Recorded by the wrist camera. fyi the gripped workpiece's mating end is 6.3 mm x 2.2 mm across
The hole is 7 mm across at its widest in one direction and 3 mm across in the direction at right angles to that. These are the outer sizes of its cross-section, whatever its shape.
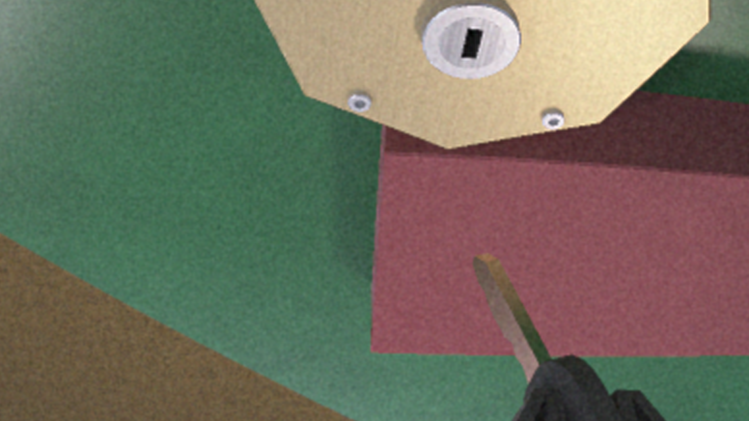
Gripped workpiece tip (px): (479, 258)
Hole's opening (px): (472, 43)
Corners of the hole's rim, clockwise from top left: (467, 27), (483, 29), (476, 58), (460, 57)
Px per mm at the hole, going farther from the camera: 4.2
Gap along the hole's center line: 41.3 mm
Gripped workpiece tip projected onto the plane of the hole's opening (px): (463, 77)
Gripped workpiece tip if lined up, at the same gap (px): (492, 226)

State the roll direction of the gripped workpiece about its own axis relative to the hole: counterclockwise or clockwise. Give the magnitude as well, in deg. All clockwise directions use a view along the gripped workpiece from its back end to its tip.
0 degrees

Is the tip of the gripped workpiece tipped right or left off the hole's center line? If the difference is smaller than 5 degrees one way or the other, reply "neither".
Left

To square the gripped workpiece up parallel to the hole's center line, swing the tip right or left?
Right

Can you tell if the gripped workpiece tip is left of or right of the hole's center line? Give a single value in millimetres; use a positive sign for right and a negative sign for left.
-2.2

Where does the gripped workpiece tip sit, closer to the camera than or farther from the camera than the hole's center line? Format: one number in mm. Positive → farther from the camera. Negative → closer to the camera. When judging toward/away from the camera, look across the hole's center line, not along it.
8.2

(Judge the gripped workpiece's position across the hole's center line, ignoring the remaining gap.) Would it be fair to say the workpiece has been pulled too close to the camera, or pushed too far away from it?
pushed
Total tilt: 20 degrees
